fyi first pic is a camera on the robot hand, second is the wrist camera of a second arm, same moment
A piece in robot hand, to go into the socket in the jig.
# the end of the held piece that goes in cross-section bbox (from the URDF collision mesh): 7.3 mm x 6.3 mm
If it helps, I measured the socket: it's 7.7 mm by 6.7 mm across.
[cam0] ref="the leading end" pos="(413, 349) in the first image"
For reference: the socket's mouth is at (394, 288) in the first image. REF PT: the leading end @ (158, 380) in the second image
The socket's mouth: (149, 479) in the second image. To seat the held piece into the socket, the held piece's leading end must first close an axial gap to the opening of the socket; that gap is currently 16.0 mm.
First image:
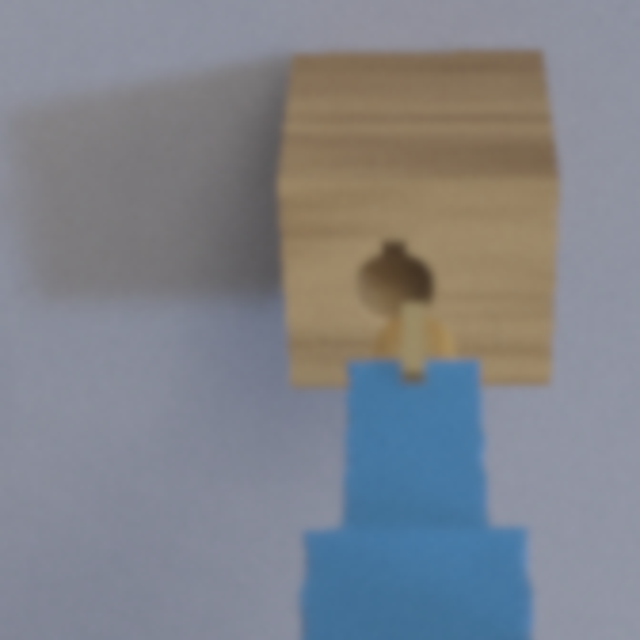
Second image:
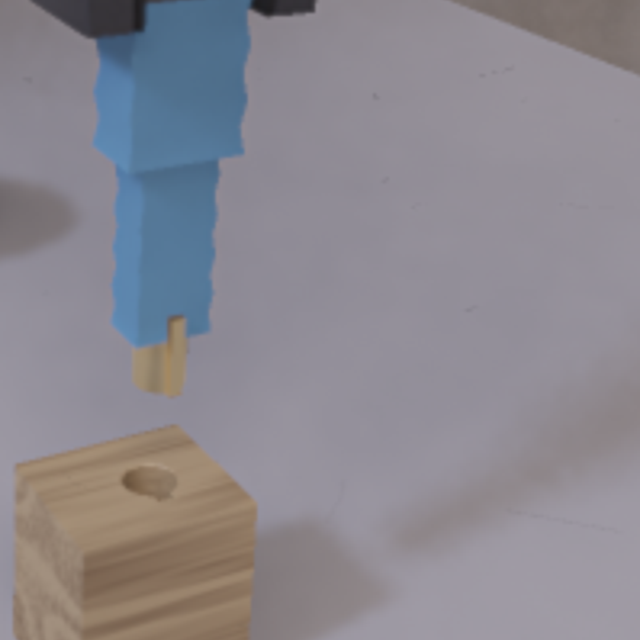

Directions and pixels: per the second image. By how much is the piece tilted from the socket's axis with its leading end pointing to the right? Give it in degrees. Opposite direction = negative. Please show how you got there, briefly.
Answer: Leading end at (158, 380)
30 mm back along its center line: (168, 136)
If it were straight, that would be at (167, 135)
The difference has a component of 0.9 px to the right
At about 9.21 px/mm, that's 0.9 / 9.21 = 0.1 mm
Its rear end leans asin(0.1 / 30) = 0° that way
Answer: 0

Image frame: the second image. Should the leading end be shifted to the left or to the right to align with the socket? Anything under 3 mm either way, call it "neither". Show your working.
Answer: Leading end at (158, 380), socket at (149, 479)
Gap along the axis ≈ 16.0 mm
Pushed straight in, it lands at (153, 500)
Its miss has a component of 4.8 px to the right
Scale that way ≈ 8.36 px/mm
Offset = 4.8 / 8.36 = 0.6 mm
Answer: neither

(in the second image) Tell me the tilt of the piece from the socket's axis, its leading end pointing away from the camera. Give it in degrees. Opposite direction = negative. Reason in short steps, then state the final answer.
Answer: Leading end at (158, 380)
30 mm back along its center line: (168, 136)
If it were straight, that would be at (167, 135)
The difference has a component of 1.3 px nearer to the camera
At about 3.18 px/mm, that's 1.3 / 3.18 = 0.4 mm
Its rear end leans asin(0.4 / 30) = 1° that way, so its leading end points further from the camera
Answer: 1

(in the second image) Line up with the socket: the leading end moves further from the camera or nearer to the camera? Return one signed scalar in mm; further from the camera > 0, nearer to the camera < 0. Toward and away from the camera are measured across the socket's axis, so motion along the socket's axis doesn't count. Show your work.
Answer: The second image: leading end at (158, 380), socket at (149, 479)
The first image: leading end at (413, 349), socket at (394, 288)
Let g be the gap along the axis, d the offset away from the second image's camera, and s the offset to the right in the second image
s ≈ 0.6 mm
In the second image it looks 11.1 mm out along the axis: 0.84 g + 0.54 d = 11.1
In the first image it looks 1.5 mm across the axis (right is positive): -0.46 d - 0.89 s = 1.5
Solving: g = 16.1 mm, d = -4.4 mm
Answer: 4.4

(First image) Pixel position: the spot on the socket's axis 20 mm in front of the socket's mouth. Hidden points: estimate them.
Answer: (392, 423)

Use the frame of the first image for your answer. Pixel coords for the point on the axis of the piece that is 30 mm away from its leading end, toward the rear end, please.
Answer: (416, 598)

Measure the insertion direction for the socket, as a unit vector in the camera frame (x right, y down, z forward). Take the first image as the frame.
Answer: [0.01, -0.64, 0.77]

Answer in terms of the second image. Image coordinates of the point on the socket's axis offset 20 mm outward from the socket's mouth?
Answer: (155, 331)

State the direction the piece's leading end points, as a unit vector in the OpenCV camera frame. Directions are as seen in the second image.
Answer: [-0.04, 0.94, 0.34]

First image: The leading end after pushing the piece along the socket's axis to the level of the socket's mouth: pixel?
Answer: (413, 244)
